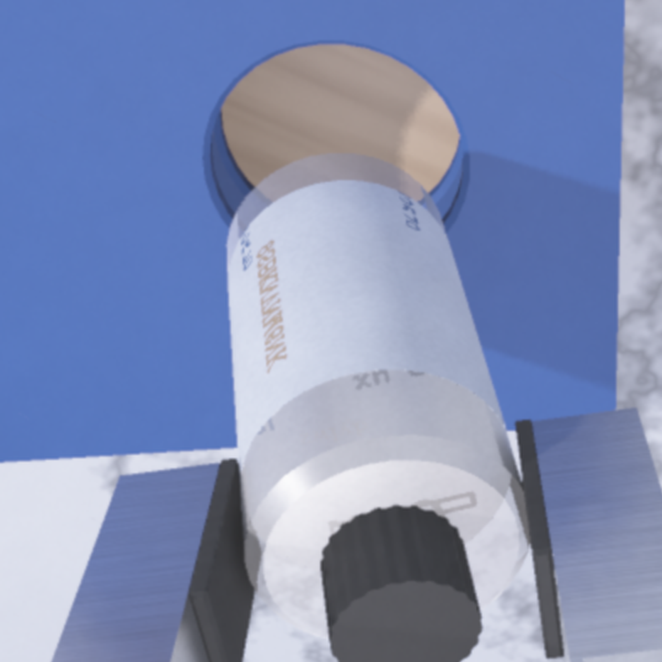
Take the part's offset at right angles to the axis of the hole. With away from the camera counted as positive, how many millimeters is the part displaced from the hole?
6.5 mm

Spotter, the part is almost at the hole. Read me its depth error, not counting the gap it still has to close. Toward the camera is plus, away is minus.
-6.5 mm

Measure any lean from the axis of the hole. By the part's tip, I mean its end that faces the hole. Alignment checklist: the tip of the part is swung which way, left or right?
left

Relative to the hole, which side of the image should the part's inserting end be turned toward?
Right

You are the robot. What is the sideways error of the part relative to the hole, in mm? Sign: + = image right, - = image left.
+1.1 mm
